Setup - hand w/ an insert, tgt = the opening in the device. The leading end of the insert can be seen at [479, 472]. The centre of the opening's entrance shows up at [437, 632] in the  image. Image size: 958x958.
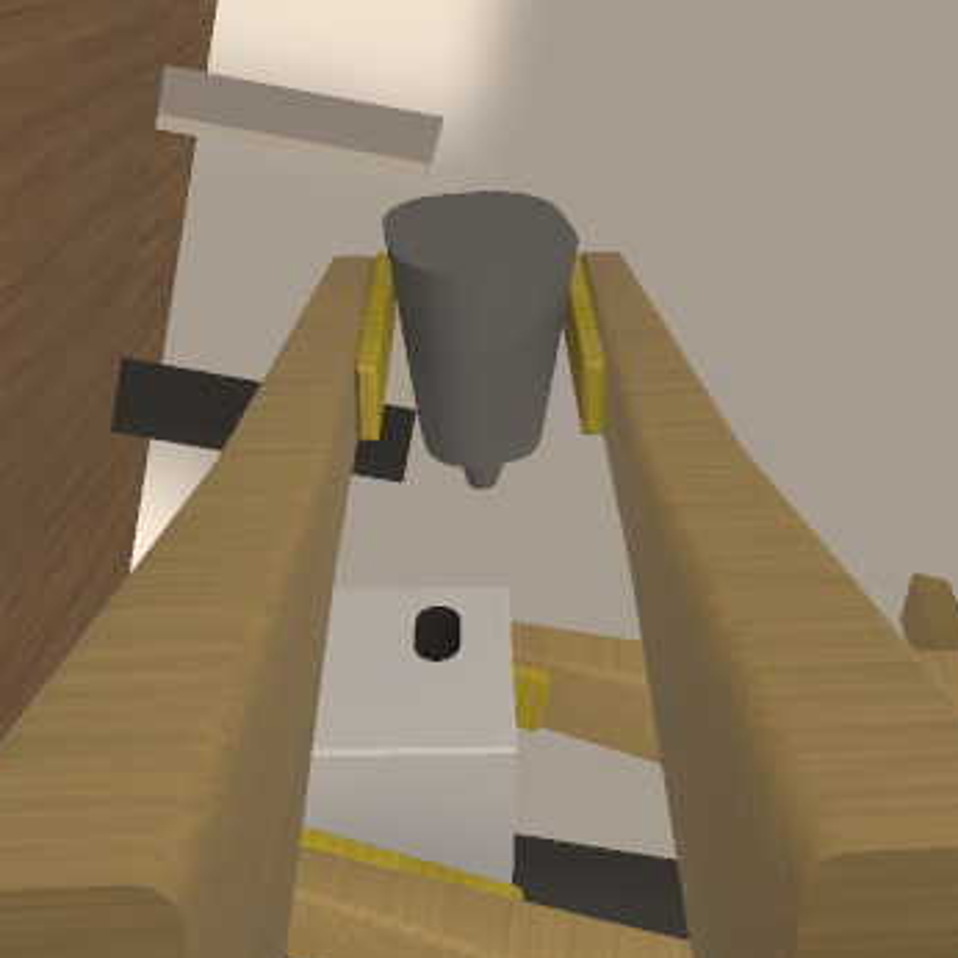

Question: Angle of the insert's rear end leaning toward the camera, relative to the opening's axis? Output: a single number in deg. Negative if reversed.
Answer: 2

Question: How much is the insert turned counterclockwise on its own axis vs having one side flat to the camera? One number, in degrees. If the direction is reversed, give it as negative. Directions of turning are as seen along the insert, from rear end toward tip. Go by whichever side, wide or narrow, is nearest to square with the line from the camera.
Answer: 11

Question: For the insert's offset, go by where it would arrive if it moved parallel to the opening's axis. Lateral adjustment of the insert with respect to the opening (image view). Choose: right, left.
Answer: Left

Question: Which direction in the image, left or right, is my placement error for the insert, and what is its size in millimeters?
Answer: Right, 4.2 mm

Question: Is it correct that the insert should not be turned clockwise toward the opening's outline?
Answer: No

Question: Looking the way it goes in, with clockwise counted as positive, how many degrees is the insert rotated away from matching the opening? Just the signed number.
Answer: -11

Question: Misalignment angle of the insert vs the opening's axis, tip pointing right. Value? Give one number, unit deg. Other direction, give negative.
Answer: 2

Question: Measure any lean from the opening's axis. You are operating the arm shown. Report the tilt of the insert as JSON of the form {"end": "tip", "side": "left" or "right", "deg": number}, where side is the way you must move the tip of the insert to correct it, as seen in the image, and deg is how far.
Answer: {"end": "tip", "side": "left", "deg": 2}

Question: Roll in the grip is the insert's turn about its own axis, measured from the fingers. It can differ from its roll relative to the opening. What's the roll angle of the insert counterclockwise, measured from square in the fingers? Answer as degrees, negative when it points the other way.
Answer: 11

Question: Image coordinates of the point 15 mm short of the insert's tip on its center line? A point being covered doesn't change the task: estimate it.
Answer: [479, 346]

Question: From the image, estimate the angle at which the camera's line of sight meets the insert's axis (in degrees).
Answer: 56°

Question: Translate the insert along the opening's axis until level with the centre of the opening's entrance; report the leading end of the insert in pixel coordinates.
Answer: [474, 642]
